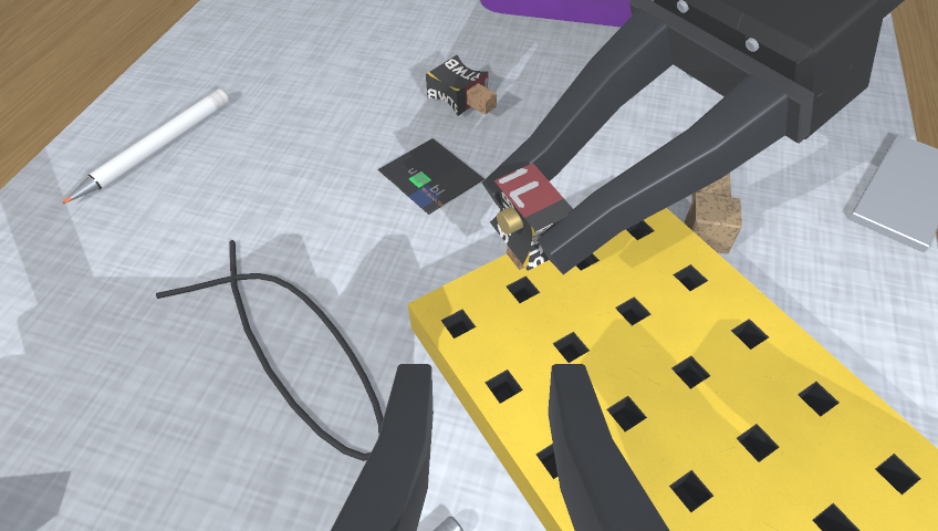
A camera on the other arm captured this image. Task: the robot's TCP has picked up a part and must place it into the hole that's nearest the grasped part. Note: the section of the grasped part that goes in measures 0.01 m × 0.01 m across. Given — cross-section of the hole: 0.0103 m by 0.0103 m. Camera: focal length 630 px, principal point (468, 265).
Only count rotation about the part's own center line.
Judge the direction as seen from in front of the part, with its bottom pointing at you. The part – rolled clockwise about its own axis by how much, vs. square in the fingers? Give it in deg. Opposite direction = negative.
0
